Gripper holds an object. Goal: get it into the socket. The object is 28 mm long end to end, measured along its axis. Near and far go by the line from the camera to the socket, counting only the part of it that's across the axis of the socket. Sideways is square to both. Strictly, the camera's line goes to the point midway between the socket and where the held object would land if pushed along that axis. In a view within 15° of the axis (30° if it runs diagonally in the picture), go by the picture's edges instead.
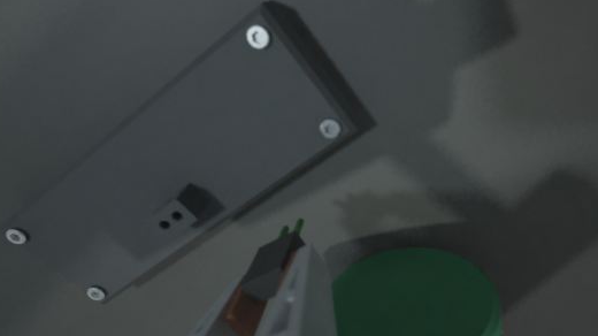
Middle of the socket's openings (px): [170, 221]
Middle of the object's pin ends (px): [293, 224]
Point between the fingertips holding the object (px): [280, 274]
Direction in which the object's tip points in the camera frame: [0.01, -0.45, 0.89]
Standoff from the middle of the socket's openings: 1.6 mm
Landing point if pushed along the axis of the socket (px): [294, 221]
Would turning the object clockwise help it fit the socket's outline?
No.
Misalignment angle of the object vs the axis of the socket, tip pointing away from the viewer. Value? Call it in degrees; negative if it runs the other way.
1
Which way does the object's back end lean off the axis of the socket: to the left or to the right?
Left
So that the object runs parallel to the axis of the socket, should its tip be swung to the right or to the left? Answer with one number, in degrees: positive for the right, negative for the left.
-3
